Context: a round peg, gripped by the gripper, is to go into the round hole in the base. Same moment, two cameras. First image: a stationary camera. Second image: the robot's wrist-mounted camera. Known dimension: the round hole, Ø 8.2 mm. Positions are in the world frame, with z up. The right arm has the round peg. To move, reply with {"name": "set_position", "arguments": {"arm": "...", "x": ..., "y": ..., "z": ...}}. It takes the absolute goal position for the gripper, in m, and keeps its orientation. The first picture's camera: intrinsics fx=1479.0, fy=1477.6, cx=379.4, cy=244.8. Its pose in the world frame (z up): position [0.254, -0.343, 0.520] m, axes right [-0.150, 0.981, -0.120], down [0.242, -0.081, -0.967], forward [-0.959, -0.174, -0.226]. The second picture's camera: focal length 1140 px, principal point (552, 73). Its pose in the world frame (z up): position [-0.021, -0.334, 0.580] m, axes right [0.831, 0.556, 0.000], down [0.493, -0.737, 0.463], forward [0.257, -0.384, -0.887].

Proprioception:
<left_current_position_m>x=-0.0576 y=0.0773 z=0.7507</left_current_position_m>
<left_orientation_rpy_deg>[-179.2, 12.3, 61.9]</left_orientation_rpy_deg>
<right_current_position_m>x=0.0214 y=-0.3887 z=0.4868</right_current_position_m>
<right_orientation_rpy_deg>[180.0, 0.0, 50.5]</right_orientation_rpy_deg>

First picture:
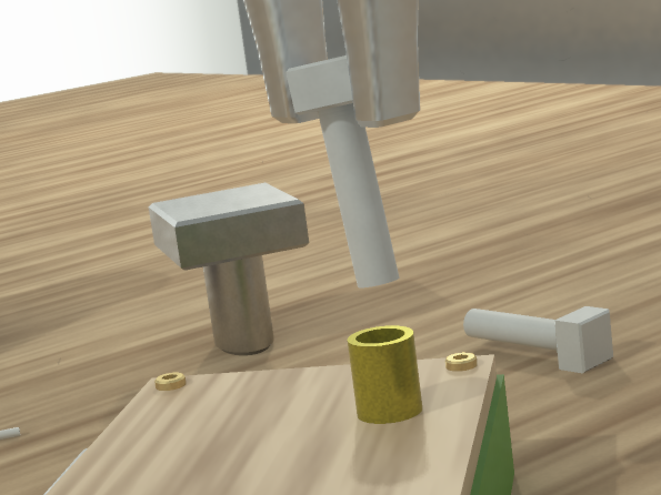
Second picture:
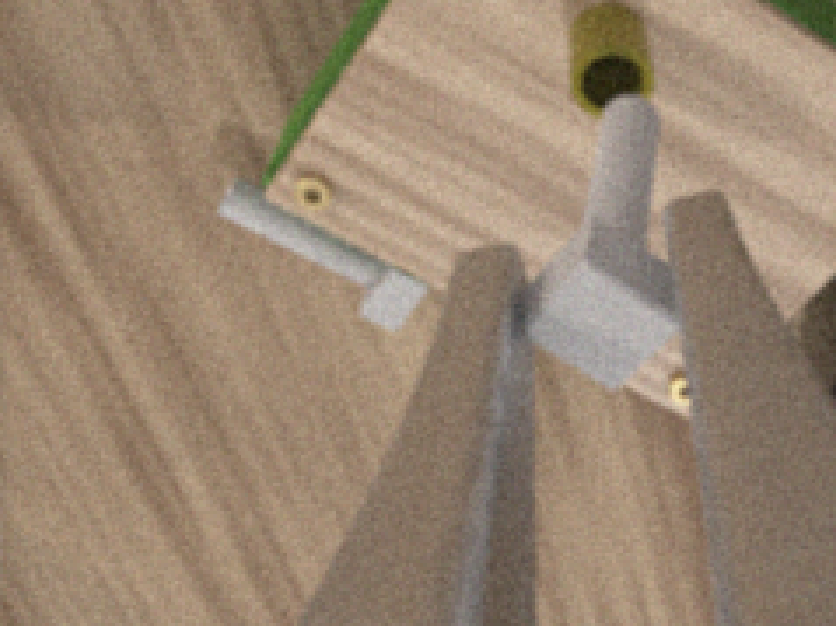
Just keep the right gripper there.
{"name": "set_position", "arguments": {"arm": "right", "x": 0.0214, "y": -0.3887, "z": 0.4868}}
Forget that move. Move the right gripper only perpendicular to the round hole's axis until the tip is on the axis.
{"name": "set_position", "arguments": {"arm": "right", "x": 0.0198, "y": -0.3898, "z": 0.4868}}
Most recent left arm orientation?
[-179.2, 12.3, 61.9]
